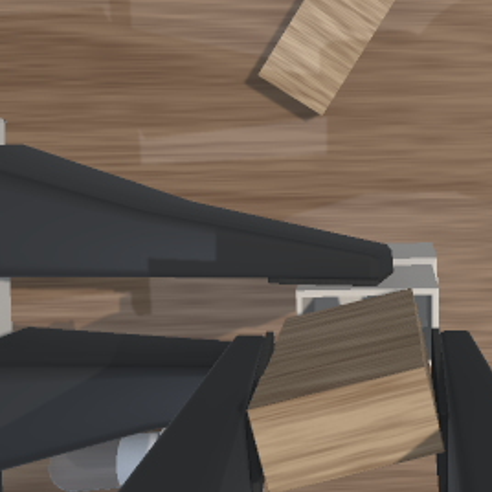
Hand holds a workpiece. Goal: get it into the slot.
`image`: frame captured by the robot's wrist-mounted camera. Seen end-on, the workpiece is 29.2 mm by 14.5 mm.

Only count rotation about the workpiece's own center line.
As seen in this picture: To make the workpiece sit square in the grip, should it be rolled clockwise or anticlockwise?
clockwise
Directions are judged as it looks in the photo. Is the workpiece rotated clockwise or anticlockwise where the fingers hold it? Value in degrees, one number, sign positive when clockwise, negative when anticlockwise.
-12.6
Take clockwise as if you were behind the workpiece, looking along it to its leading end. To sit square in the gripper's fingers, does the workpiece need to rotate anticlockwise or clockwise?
clockwise
